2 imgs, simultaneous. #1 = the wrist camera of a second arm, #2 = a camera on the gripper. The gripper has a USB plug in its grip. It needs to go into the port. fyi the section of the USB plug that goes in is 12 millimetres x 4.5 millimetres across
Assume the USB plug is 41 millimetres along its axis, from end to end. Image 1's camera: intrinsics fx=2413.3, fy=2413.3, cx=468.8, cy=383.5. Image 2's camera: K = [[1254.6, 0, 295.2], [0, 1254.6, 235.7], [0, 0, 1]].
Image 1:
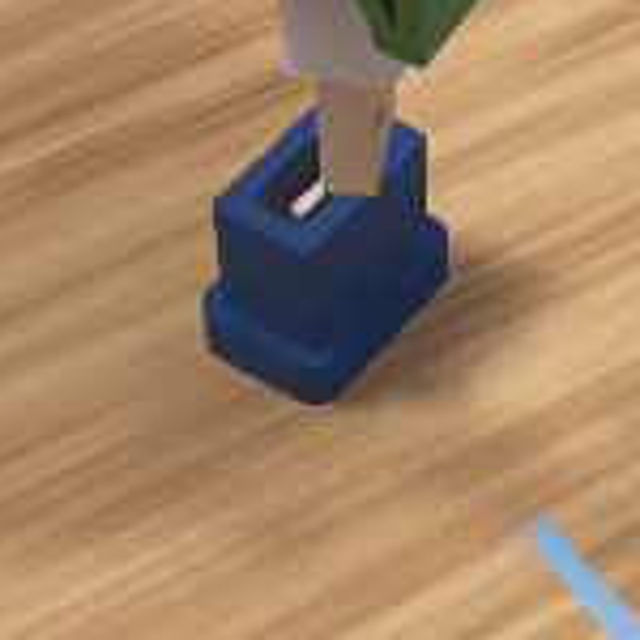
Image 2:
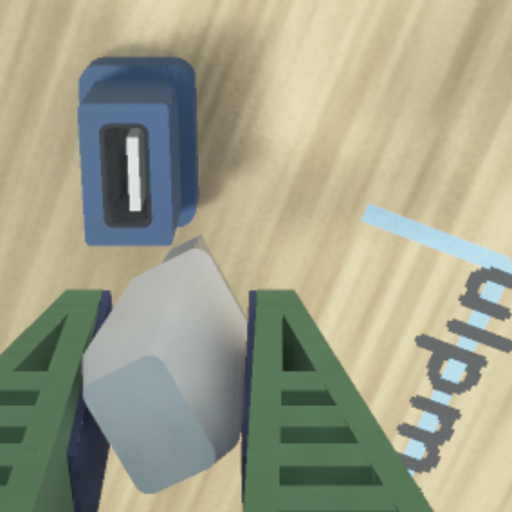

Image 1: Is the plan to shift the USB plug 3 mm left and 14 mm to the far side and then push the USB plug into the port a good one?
Not yet. Swing the USB plug's back end 6 degrees to the near side, pivoting on its tip. Twist it 28 degrees clockwise, as seen from its back end. Then make that move, and guide it straight in.

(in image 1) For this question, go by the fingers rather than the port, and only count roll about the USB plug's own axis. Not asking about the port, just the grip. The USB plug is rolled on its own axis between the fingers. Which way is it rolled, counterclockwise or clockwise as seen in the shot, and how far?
Counterclockwise, 28°

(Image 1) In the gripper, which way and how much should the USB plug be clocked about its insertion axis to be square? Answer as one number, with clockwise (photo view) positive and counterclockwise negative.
28°

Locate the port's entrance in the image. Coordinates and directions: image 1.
[320, 169]

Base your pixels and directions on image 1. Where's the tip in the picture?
[359, 150]

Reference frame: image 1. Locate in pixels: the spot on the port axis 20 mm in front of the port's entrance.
[309, 1]

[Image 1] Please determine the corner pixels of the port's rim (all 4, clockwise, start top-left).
[256, 198], [338, 120], [382, 141], [301, 221]

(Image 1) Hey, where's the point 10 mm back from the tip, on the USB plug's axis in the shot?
[355, 52]

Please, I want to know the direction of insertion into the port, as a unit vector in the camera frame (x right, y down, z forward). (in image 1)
[0.00, 0.65, 0.76]

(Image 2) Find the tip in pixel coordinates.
[209, 286]

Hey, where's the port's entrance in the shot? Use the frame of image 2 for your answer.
[125, 176]

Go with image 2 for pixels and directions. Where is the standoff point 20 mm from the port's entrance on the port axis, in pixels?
[102, 229]

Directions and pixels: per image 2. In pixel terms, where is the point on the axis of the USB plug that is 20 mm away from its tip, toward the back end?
[184, 344]

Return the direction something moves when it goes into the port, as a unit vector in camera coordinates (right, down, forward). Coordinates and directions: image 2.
[0.00, -0.34, 0.94]

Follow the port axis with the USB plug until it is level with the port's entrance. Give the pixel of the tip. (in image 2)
[217, 241]

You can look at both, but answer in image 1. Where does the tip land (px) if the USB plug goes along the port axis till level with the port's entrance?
[365, 278]
